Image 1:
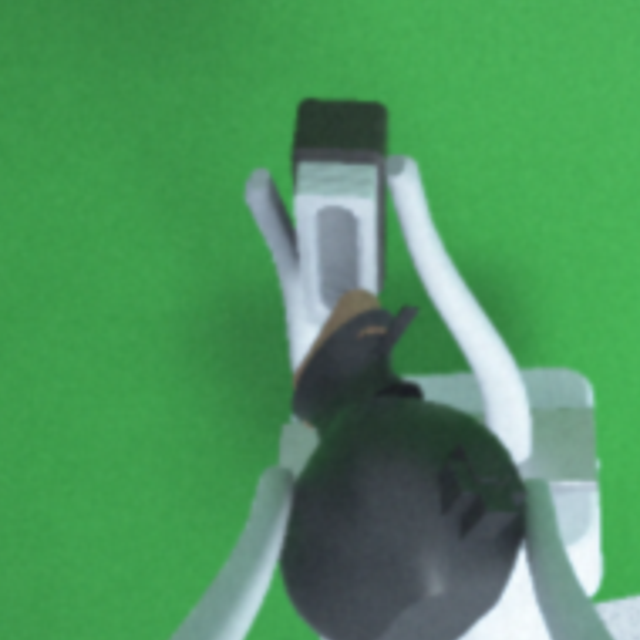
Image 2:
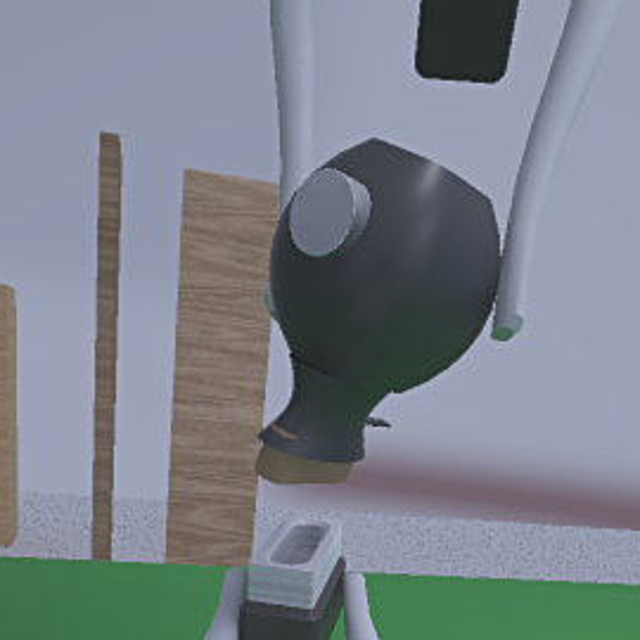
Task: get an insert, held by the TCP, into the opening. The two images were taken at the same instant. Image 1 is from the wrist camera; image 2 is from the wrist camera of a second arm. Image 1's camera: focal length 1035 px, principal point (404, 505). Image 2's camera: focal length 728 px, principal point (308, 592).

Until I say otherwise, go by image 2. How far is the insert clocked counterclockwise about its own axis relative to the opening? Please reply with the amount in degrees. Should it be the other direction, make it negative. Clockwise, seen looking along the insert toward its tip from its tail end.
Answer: -28
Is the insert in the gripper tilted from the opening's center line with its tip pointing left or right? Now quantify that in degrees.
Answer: left, 19 deg
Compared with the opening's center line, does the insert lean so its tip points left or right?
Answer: left
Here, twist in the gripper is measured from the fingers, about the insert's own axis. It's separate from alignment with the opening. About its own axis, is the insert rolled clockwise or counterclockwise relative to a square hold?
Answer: clockwise
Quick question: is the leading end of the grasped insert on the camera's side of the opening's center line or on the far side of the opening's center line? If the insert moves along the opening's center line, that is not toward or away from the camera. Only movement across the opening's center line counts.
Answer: camera's side
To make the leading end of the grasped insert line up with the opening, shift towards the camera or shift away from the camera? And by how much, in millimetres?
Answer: away, 2.7 mm
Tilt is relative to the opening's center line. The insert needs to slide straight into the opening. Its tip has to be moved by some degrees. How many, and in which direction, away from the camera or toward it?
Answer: 4 degrees, toward the camera.
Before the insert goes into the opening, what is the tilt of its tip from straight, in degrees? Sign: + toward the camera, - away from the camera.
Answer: -4°
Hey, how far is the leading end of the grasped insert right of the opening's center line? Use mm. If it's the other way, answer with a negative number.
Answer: -0.4
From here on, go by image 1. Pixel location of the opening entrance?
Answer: (336, 266)
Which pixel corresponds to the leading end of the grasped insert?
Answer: (332, 339)
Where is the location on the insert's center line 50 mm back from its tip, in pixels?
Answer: (418, 588)
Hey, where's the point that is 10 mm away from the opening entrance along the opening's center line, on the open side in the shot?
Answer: (332, 309)
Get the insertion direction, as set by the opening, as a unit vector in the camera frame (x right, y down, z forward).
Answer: [0.04, -0.87, 0.49]
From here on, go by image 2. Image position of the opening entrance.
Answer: (299, 539)
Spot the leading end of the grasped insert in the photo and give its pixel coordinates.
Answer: (301, 475)
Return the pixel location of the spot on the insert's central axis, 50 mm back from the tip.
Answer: (414, 213)
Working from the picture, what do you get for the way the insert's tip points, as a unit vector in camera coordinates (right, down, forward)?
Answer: [-0.39, 0.81, 0.43]
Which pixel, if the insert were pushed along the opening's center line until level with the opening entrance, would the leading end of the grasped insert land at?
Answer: (297, 544)
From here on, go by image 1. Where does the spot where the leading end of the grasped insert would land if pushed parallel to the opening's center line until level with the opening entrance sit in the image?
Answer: (338, 276)
